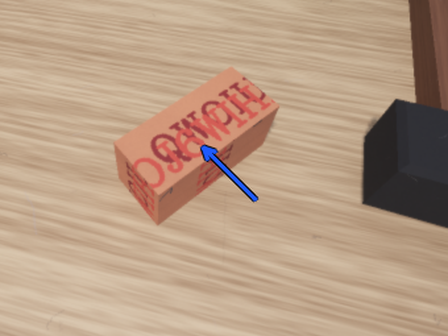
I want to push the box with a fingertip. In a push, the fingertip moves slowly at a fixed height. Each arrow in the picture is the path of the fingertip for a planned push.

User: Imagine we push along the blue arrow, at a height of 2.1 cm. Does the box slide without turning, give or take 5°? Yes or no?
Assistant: Yes
